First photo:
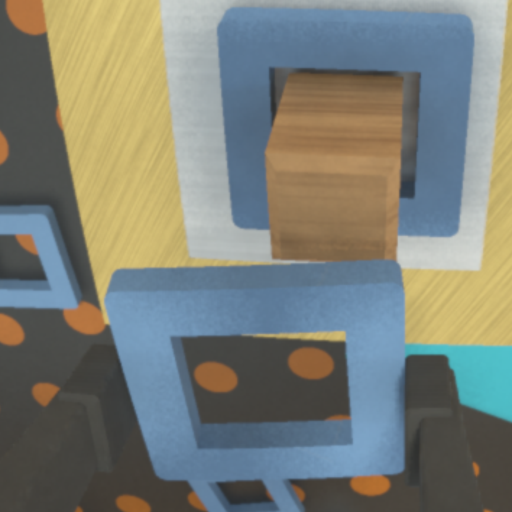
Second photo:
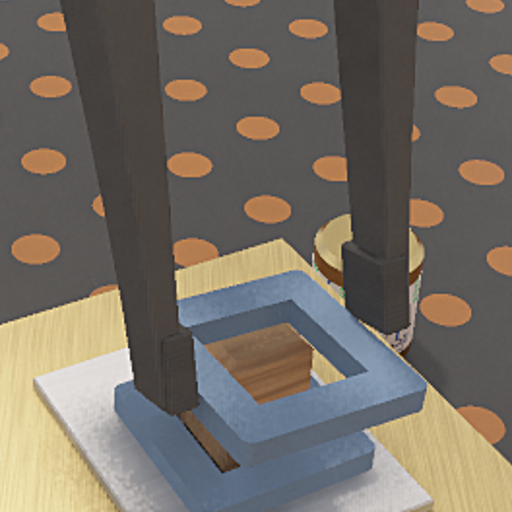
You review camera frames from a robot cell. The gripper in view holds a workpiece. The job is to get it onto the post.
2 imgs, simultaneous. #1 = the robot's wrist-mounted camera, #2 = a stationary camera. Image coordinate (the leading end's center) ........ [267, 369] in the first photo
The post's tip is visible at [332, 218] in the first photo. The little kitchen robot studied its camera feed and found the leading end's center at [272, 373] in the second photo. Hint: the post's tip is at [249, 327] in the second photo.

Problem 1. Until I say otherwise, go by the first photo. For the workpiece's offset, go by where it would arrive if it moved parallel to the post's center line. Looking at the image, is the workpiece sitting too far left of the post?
Yes
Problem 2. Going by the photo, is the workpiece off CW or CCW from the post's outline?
It's off 2.2° CCW.
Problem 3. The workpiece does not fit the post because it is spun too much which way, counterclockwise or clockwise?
counterclockwise
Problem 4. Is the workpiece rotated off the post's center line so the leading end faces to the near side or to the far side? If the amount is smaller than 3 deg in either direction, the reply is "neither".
neither
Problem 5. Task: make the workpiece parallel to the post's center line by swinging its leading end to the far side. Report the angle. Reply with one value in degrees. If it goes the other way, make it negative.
-2.1
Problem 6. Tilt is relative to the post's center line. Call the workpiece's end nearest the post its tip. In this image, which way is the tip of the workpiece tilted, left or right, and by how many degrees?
Left, 5.2 degrees
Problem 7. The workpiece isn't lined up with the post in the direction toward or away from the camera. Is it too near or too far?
Too far
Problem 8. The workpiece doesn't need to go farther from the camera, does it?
No, it doesn't.
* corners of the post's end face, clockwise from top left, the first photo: [276, 171], [387, 175], [384, 262], [281, 258]
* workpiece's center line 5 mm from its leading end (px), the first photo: [266, 394]
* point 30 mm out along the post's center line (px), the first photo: [309, 377]
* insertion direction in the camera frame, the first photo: [0.01, -0.49, 0.87]
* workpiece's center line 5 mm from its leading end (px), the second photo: [276, 350]
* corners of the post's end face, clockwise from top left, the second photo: [197, 316], [261, 295], [302, 339], [236, 361]
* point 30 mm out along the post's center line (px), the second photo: [259, 200]
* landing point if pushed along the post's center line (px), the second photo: [268, 410]
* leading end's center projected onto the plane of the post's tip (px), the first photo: [275, 328]
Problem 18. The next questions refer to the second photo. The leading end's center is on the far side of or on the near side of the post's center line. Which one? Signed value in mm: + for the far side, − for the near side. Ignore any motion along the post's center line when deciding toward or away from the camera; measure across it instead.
-22.8
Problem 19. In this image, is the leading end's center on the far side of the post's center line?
no
